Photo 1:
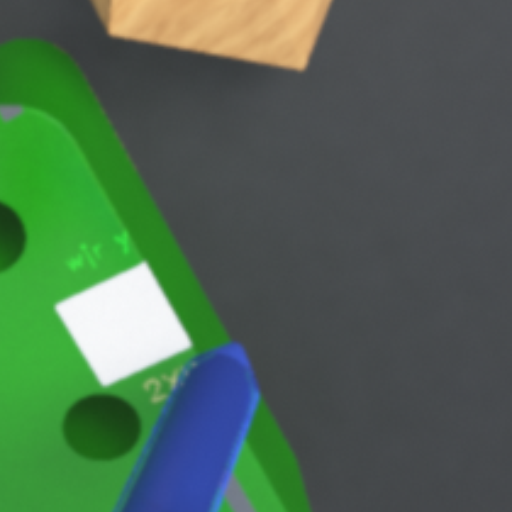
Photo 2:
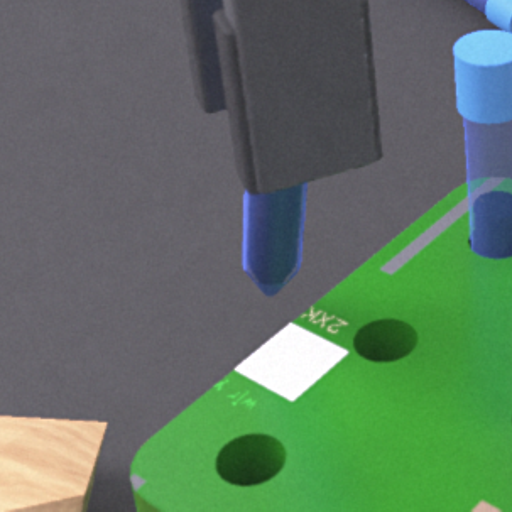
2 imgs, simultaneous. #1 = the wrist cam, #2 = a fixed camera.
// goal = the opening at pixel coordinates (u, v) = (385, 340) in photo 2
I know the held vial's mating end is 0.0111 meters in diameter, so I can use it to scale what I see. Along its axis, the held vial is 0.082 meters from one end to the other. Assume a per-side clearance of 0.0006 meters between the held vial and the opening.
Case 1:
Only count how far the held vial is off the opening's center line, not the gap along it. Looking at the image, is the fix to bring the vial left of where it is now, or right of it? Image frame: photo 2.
The fix is to bring it right.
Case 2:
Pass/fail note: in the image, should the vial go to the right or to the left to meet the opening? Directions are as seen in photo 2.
To the right
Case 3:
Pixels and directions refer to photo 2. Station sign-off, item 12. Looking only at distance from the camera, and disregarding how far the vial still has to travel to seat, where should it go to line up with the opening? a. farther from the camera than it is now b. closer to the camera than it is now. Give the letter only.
b
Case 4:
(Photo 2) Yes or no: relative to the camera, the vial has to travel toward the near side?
Yes
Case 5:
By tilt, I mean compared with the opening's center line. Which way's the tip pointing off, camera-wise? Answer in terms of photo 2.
Away from the camera.
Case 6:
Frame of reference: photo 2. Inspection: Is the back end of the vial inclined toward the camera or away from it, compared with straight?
The back end is inclined 17° toward the camera.
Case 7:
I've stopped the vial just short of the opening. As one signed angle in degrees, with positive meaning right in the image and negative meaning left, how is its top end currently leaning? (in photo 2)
7°
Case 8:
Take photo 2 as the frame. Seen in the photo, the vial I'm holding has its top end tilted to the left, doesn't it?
No
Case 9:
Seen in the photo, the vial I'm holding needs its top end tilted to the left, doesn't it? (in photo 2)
Yes
